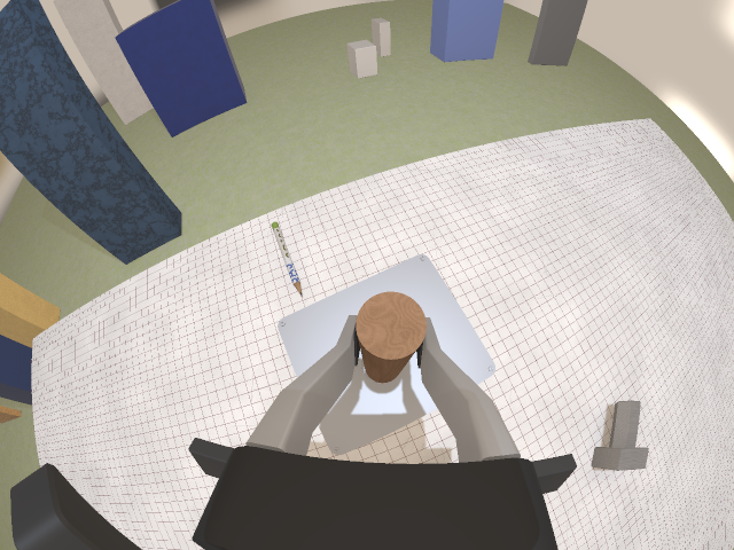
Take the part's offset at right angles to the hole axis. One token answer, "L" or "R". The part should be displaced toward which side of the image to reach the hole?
L

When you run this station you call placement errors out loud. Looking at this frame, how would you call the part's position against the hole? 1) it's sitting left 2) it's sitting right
2

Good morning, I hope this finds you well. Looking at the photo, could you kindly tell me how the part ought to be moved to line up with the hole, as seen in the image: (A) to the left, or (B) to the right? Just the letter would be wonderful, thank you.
A

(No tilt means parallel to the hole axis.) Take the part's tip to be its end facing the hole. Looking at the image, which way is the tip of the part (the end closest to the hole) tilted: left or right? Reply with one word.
left

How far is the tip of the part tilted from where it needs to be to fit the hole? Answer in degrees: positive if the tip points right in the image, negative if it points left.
-2.2°

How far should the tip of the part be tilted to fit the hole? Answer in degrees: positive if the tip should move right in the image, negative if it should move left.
+2.2°
